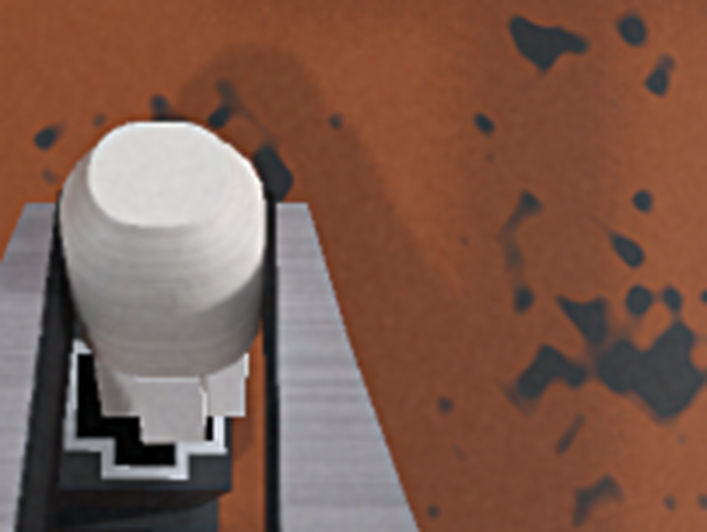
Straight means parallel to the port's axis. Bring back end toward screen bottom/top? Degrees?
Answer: Toward screen bottom, 11°
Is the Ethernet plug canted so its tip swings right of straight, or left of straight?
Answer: Right
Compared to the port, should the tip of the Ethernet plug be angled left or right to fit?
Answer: Left.
